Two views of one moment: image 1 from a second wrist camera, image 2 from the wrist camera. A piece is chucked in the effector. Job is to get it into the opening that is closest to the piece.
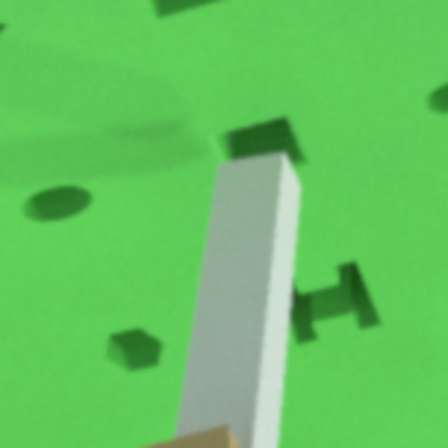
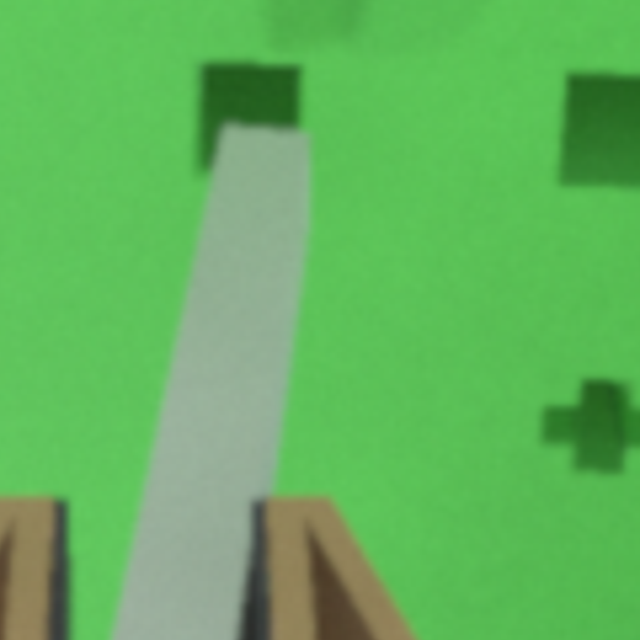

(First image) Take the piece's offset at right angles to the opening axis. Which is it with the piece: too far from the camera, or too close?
Too close to the camera, 1 mm.
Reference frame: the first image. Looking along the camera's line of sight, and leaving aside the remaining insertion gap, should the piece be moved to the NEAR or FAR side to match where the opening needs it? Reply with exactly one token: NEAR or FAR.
FAR
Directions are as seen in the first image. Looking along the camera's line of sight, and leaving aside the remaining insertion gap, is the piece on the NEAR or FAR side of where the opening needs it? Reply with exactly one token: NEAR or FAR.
NEAR
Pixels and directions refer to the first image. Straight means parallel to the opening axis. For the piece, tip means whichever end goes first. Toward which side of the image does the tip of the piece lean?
Right
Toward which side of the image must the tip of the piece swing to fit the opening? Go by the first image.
Left
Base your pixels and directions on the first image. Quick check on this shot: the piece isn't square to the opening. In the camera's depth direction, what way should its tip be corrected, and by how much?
Away from the camera, 9°
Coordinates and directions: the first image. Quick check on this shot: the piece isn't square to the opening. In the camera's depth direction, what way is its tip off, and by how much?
Toward the camera, 9°
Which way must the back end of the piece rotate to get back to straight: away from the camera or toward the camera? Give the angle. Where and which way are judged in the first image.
Toward the camera, 9°
